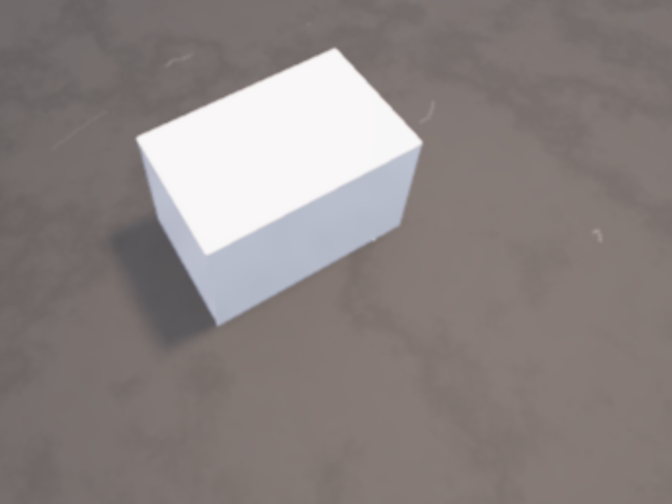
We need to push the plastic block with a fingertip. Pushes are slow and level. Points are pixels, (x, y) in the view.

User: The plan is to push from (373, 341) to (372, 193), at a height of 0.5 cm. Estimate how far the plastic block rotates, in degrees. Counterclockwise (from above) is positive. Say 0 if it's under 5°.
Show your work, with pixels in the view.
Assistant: In the view, it goes mostly up.
The center of mass is at (278, 184). Projected to the push's height, it's at (278, 213).
The push's line passes right of the center of mass.
Pushing up, right of the center of mass, turns it counterclockwise.
Answer: 37
